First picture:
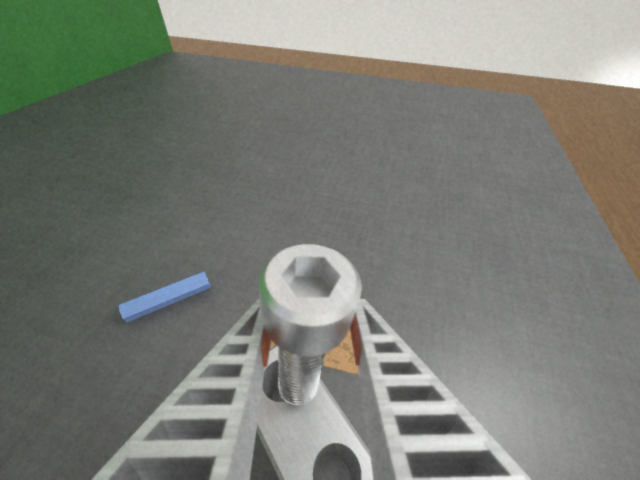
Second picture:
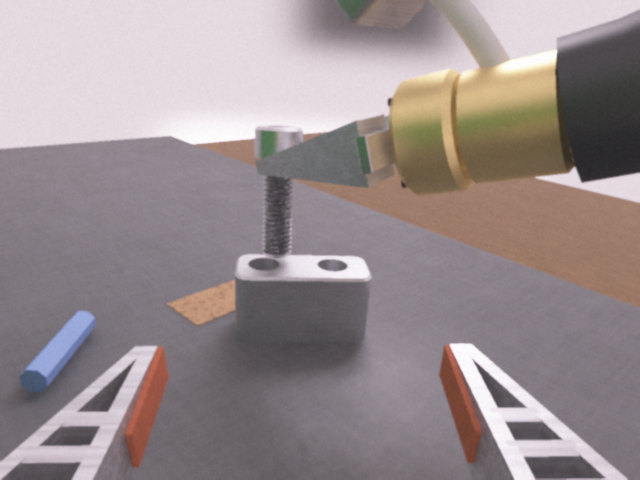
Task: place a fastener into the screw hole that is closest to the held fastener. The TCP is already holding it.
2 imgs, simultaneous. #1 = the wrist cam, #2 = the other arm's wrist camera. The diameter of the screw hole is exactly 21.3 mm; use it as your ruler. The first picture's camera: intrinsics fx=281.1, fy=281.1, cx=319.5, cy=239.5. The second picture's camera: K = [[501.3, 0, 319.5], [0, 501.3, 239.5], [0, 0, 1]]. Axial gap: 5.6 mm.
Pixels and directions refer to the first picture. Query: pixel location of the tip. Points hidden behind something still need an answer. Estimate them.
(297,384)

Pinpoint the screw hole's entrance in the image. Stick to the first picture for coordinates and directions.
(282,379)

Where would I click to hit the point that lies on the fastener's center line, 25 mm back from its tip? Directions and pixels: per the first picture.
(300,363)

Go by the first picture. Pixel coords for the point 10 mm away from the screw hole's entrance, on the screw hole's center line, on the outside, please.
(280,373)

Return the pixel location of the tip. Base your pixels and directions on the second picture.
(276,253)

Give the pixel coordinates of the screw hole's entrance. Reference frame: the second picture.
(263,263)

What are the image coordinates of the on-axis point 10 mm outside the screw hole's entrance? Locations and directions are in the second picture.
(264,250)

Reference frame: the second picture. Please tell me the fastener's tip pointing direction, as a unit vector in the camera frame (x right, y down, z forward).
[-0.04, 0.96, 0.27]

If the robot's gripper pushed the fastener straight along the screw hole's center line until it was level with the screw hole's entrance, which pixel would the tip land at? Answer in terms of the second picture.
(276,261)

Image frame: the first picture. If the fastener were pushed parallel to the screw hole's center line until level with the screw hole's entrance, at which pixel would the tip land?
(298,388)

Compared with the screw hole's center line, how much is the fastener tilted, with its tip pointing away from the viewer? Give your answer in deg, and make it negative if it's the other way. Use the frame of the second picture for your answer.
-6

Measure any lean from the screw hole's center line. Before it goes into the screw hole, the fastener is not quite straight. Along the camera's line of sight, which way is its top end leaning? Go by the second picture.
Away from the camera

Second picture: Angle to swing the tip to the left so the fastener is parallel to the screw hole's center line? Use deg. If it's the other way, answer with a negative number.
+1

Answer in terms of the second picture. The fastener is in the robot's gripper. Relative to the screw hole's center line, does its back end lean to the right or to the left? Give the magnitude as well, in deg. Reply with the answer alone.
Left, 1 deg

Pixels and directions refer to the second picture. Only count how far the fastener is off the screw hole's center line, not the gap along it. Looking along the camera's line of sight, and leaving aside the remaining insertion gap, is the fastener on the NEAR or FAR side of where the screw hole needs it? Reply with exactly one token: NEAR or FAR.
FAR

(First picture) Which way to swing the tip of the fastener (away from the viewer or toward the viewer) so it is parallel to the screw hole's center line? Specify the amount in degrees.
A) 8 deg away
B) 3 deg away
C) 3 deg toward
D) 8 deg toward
B

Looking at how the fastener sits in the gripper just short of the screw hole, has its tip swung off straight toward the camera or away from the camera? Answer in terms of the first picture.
Its tip has swung 3° toward the camera.
